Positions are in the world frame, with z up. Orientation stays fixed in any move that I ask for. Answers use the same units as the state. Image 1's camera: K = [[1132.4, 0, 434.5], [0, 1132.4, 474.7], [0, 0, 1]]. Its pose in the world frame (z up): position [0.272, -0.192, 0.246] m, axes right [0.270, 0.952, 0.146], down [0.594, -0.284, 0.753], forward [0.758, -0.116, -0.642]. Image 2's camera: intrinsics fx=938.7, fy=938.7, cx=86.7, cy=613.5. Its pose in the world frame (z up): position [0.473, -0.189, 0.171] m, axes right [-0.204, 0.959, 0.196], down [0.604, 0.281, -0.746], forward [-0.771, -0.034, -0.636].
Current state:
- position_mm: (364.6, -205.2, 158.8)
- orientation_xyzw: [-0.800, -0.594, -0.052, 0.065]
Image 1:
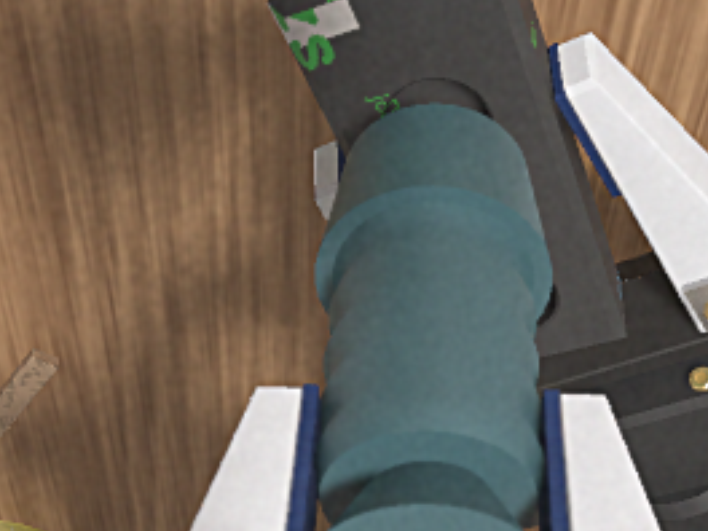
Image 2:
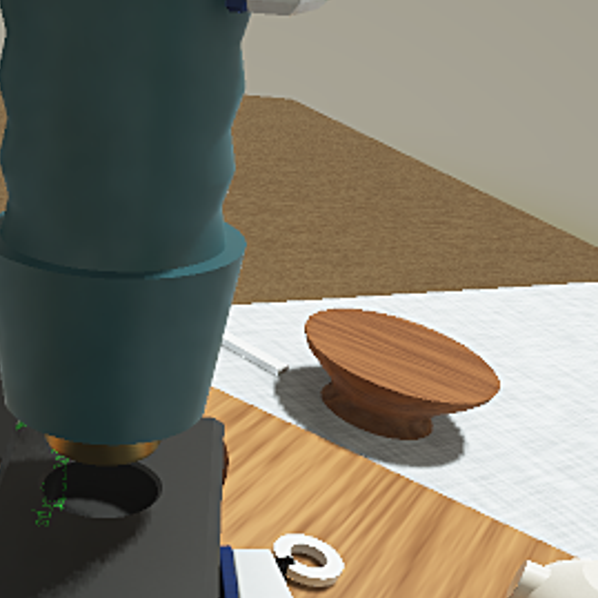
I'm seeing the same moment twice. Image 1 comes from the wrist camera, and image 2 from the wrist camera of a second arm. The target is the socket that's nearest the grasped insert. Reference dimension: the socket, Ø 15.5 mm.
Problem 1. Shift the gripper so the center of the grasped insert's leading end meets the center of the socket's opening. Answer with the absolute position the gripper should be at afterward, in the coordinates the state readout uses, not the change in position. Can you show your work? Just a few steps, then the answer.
Now at (364.6, -205.2, 158.8)
Move by (0.0, 1.1, -6.8)
x: 364.6 + 0.0 = 364.6
y: -205.2 + 1.1 = -204.1
z: 158.8 - 6.8 = 152.0
Final answer: (364.6, -204.1, 152.0)
